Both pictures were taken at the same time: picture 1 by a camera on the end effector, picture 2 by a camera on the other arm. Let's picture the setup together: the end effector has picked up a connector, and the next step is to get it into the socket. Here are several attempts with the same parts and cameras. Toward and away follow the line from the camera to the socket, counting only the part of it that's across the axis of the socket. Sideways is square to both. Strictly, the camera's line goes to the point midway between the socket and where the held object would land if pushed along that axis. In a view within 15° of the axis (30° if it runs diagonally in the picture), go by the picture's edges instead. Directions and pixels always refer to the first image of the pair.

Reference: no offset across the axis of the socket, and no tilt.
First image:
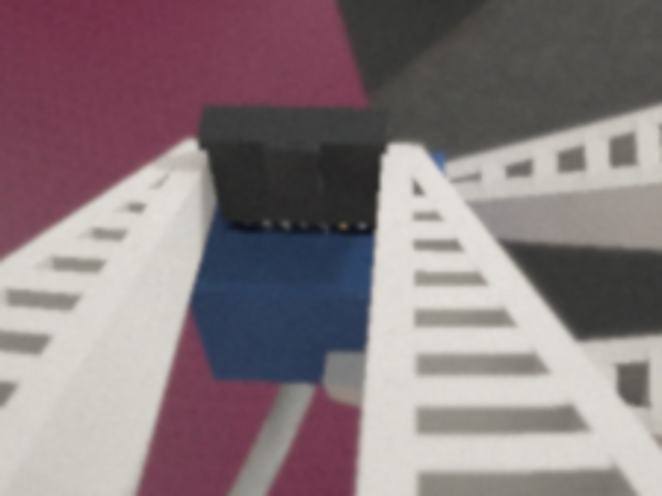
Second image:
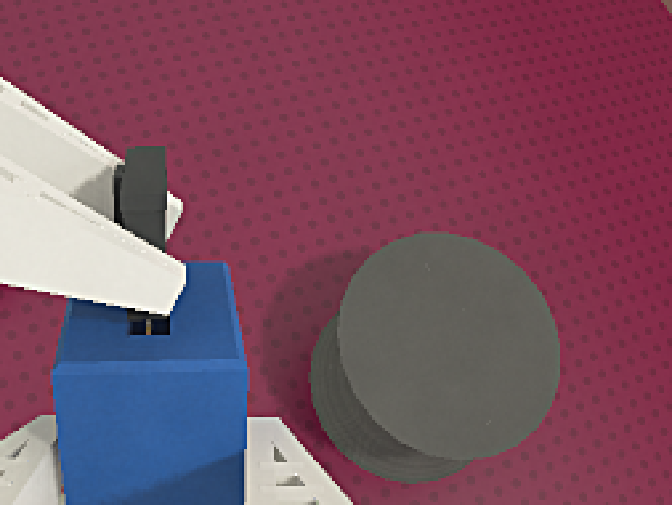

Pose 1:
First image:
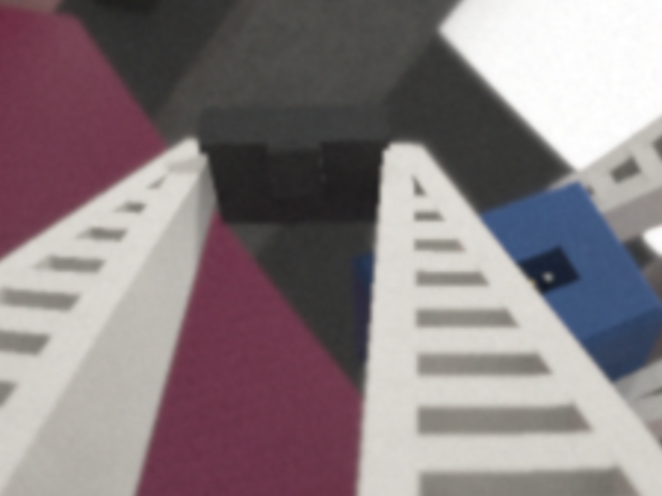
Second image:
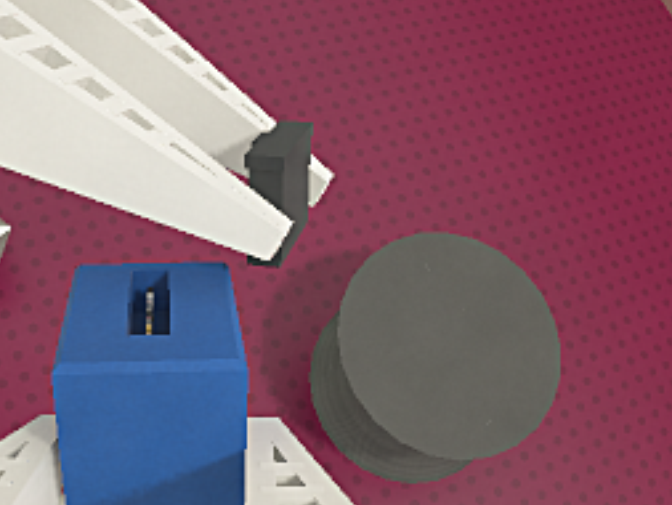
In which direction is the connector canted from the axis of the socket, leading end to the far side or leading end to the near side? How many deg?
0 degrees
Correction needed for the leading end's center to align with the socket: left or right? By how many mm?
24 mm right
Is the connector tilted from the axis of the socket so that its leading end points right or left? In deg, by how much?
0 degrees
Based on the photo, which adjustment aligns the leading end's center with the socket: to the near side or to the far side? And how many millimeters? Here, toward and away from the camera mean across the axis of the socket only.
11 mm to the near side
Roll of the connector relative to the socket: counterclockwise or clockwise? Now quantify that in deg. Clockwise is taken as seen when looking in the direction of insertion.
20 degrees clockwise
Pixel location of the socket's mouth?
(495, 291)

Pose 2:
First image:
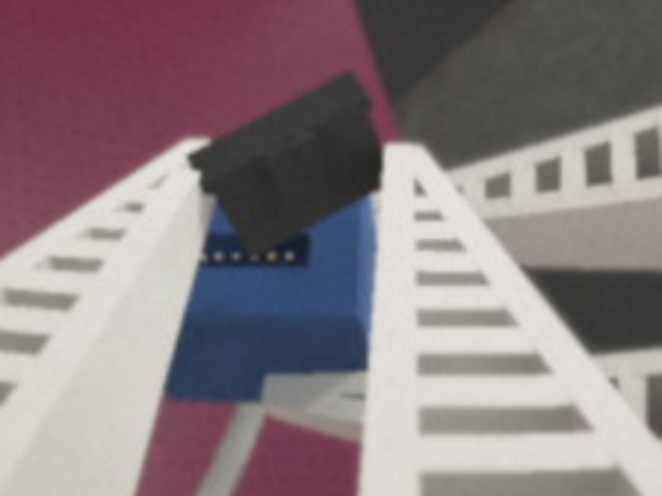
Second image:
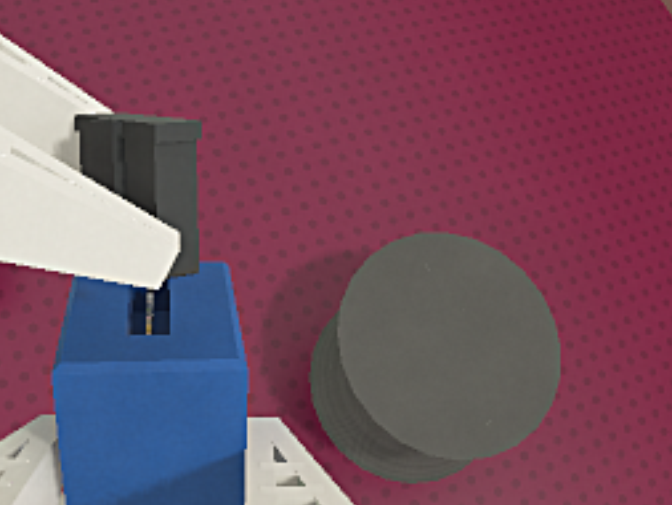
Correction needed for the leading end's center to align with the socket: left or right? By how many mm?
12 mm left
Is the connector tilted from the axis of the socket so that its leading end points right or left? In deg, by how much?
9 degrees right
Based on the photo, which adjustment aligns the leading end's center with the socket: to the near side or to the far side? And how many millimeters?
5 mm to the far side
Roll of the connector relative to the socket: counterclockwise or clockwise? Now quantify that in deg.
28 degrees counterclockwise
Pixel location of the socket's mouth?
(234, 250)

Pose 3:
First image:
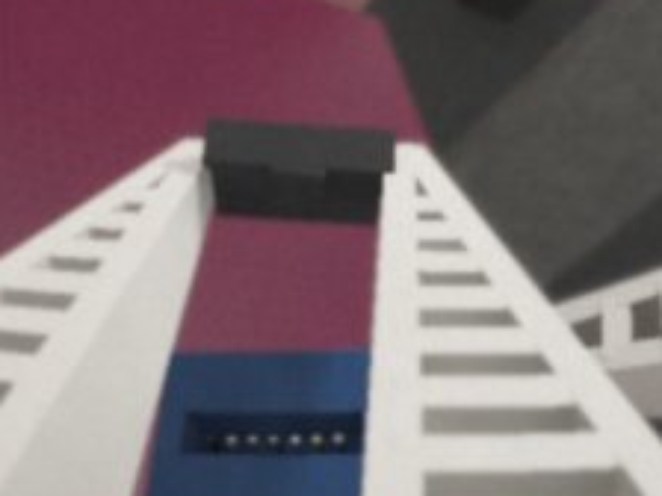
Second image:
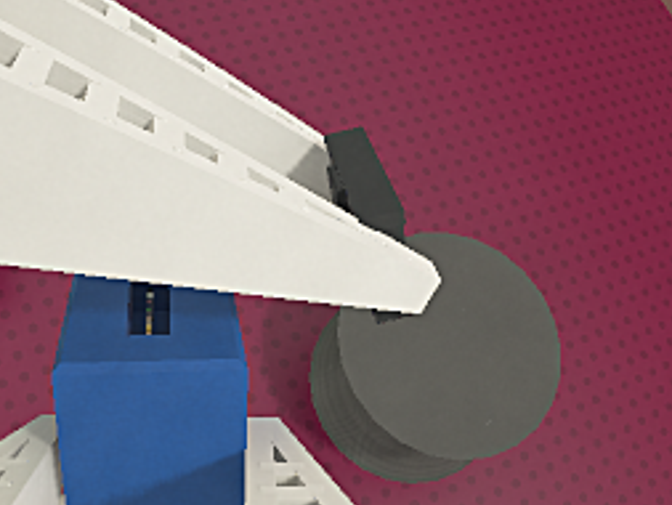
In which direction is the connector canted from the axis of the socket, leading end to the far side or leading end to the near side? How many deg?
18 degrees to the far side
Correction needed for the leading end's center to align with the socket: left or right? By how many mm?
13 mm left
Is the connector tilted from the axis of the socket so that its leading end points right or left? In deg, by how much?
6 degrees left
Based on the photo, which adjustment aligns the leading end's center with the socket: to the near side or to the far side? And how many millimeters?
28 mm to the near side
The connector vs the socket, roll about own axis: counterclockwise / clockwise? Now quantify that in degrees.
0 degrees
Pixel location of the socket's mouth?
(270, 433)
